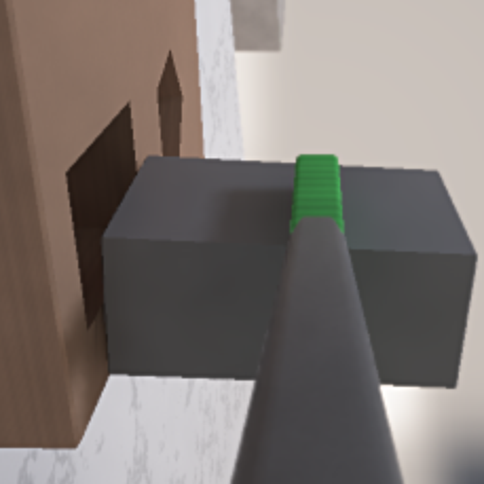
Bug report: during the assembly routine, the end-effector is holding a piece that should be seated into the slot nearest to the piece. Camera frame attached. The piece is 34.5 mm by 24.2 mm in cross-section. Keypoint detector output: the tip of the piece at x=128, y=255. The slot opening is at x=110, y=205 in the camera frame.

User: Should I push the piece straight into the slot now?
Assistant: No. Tilt the piece's back end 2° toward the top of the picture and 3° toward the viewer, pivoting on its leading end. Move the piece 8.4 mm toward the top of the picture and 6.6 mm toward the viewer. Then push it straight in.

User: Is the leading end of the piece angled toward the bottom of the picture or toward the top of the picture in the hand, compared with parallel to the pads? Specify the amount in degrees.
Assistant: up, 4°

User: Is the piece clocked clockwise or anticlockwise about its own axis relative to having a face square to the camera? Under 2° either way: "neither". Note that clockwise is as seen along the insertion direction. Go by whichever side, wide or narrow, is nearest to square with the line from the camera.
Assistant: anticlockwise
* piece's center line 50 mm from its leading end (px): x=415, y=268
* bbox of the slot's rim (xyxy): [65, 100, 142, 332]
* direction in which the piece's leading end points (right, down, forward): [-1.00, -0.05, -0.04]
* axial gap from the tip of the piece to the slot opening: 1.4 mm
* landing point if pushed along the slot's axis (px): x=120, y=255
